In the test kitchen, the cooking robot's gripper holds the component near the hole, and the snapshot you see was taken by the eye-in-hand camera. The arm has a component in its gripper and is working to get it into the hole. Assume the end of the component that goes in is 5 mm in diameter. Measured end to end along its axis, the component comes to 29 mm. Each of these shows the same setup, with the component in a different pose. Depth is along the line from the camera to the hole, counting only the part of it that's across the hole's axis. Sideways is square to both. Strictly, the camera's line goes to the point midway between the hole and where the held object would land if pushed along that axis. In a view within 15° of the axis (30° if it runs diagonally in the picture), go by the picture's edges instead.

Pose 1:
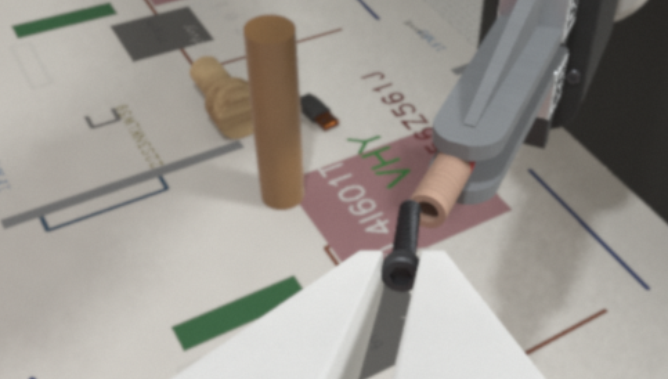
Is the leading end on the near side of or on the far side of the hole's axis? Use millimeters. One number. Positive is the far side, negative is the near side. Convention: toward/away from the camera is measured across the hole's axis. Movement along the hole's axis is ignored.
-3

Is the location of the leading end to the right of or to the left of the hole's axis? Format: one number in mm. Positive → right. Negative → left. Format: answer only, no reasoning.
-3
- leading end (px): [410, 209]
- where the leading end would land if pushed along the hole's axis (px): [417, 196]
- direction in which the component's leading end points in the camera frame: [0.00, -0.41, 0.91]
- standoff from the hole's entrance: 5 mm

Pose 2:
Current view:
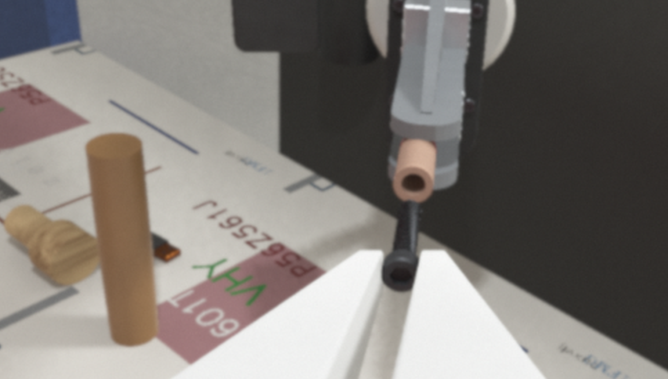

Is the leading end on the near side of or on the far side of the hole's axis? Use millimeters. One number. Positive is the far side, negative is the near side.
0

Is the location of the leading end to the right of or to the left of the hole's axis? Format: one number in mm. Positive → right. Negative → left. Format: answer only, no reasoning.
0
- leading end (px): [410, 209]
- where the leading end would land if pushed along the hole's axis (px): [413, 184]
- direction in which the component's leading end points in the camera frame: [0.00, -0.41, 0.91]
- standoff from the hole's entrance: 13 mm

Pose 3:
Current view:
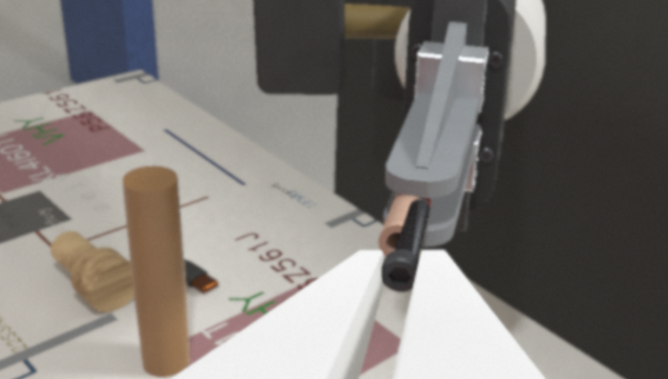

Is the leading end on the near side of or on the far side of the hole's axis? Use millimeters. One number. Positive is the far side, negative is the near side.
-11

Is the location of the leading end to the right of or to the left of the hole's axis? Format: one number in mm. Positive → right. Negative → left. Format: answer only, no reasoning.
2
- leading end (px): [419, 208]
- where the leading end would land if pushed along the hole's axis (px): [420, 205]
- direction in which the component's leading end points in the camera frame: [0.08, -0.42, 0.90]
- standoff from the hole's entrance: 2 mm

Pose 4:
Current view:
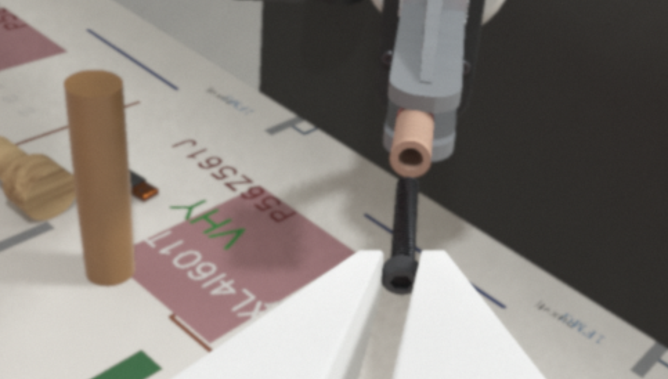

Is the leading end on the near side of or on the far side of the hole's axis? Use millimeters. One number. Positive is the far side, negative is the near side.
0
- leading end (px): [407, 184]
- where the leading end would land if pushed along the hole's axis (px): [410, 160]
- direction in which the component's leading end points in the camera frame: [-0.01, -0.65, 0.76]
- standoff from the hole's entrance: 12 mm

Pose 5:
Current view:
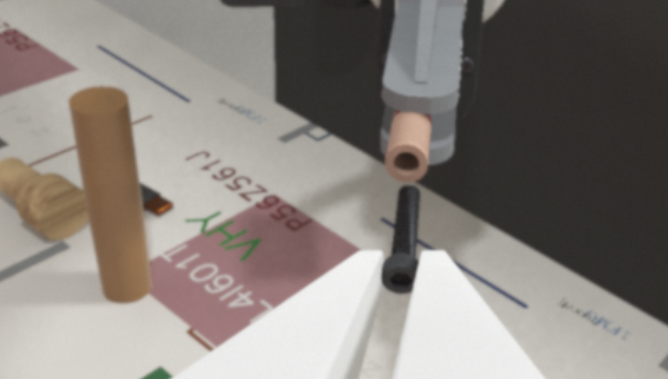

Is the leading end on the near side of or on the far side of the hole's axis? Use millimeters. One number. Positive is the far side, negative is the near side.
6

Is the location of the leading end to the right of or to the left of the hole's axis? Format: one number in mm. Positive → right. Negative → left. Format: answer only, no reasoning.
1
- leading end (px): [409, 193]
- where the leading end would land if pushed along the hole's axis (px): [410, 186]
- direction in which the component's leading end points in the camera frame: [0.00, -0.57, 0.82]
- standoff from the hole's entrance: 3 mm

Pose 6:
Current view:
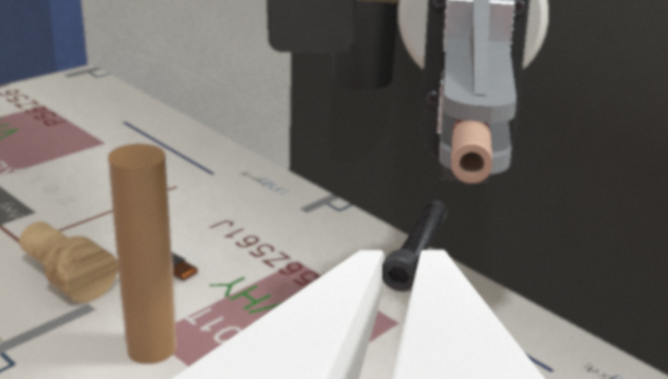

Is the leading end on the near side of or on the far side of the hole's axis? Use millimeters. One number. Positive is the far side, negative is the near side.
8

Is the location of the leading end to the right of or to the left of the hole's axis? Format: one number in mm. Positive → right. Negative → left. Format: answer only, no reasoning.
-8
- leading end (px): [436, 210]
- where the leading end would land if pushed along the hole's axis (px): [437, 195]
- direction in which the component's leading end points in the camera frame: [0.21, -0.40, 0.89]
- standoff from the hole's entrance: 9 mm

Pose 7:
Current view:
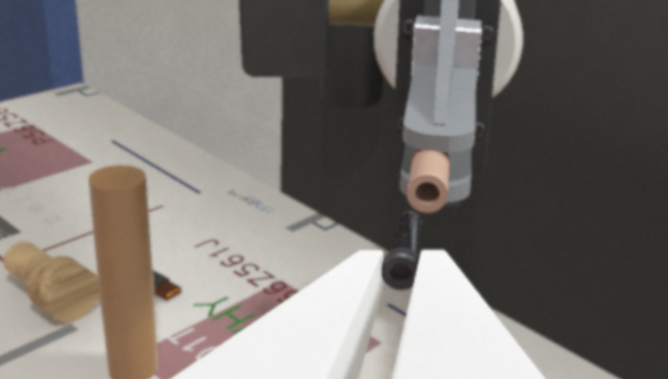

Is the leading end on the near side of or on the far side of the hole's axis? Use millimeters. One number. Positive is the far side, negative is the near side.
4

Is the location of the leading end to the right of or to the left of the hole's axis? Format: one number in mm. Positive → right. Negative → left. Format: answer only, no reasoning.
-3
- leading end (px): [410, 221]
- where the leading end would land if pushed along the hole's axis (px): [412, 207]
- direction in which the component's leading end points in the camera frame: [0.00, -0.30, 0.95]
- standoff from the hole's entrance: 8 mm

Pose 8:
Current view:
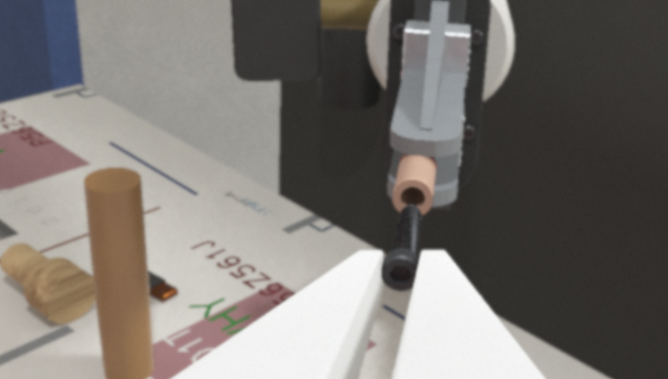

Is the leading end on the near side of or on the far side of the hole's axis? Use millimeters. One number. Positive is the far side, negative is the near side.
0

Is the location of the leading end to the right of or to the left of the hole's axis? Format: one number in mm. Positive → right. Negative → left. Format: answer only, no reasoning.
0
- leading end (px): [410, 214]
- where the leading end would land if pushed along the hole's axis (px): [413, 199]
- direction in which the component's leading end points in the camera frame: [0.01, -0.36, 0.93]
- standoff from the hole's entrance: 9 mm
